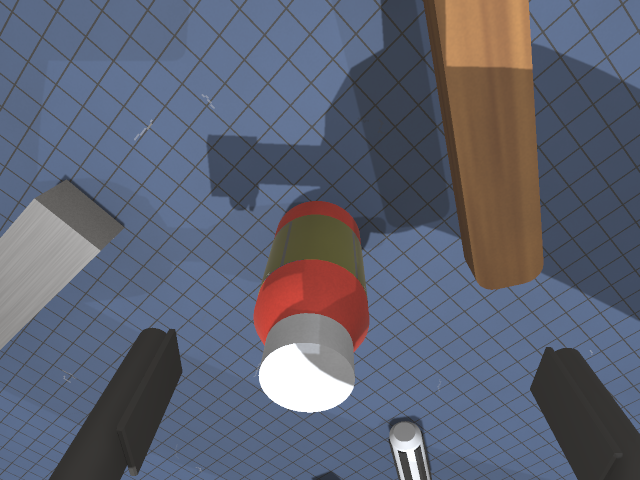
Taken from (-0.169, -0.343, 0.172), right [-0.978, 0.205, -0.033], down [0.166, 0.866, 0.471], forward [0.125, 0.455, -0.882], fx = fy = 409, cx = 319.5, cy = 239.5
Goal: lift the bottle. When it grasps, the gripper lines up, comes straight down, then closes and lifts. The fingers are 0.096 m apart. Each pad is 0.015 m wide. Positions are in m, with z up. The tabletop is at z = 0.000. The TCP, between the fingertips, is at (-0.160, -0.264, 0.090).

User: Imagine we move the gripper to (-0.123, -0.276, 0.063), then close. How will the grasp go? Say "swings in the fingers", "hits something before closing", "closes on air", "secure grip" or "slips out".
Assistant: slips out

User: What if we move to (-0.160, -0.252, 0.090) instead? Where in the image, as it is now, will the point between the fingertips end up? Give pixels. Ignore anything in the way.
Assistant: (364, 390)

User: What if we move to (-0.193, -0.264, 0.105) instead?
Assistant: (504, 389)

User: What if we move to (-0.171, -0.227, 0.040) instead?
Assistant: (392, 333)

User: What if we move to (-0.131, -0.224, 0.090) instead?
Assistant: (288, 460)

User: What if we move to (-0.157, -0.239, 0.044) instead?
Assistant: (355, 322)

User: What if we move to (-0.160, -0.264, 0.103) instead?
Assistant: (359, 399)

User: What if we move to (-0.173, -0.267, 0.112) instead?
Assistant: (418, 414)

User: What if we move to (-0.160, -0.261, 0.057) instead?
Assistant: (354, 296)
